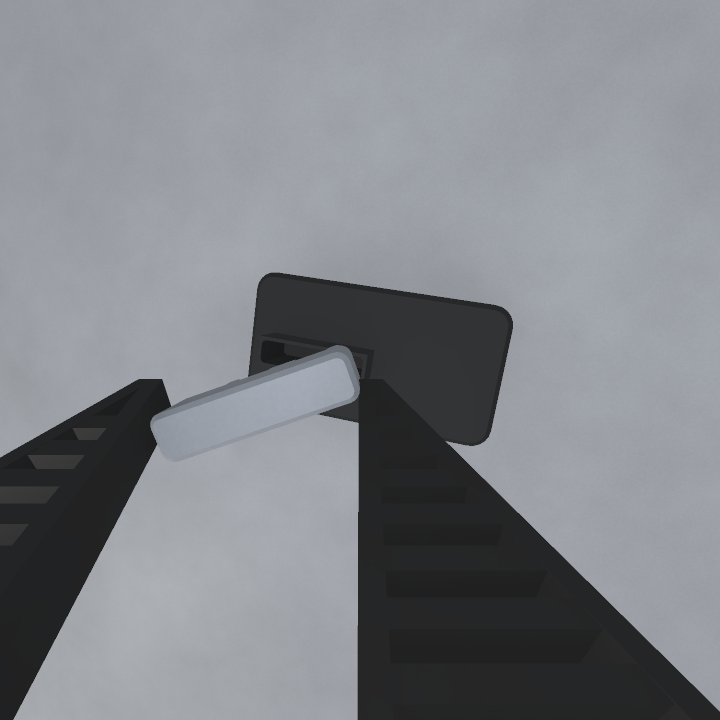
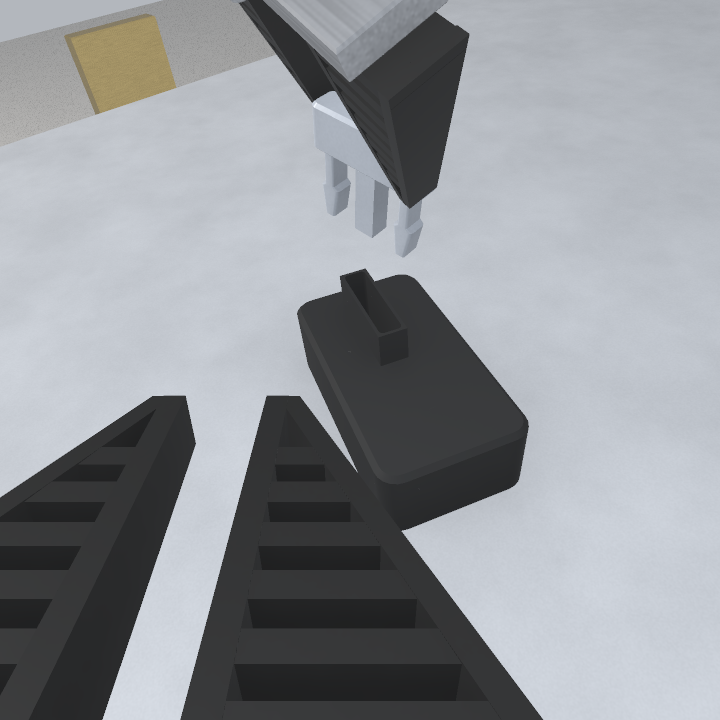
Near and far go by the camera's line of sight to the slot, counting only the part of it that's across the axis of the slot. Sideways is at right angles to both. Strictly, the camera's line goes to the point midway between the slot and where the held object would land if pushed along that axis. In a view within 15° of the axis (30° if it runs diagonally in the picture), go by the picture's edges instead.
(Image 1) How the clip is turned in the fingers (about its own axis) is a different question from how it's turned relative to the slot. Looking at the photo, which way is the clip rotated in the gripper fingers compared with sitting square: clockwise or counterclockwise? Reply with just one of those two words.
counterclockwise
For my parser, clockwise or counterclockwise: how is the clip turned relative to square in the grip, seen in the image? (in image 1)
counterclockwise
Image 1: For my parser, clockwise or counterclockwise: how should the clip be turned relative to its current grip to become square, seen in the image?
clockwise
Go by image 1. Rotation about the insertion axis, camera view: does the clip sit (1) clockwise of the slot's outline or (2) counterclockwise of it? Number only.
2
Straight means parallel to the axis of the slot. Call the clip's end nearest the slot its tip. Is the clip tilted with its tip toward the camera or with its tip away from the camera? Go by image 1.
It's tilted 11° with its tip away from the camera.
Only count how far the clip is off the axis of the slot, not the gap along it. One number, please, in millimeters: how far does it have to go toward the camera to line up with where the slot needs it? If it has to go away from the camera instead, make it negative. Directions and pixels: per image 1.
-3.5 mm
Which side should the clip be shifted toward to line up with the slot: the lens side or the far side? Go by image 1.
the far side
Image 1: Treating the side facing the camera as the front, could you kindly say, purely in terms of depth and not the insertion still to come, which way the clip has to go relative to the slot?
Toward the back
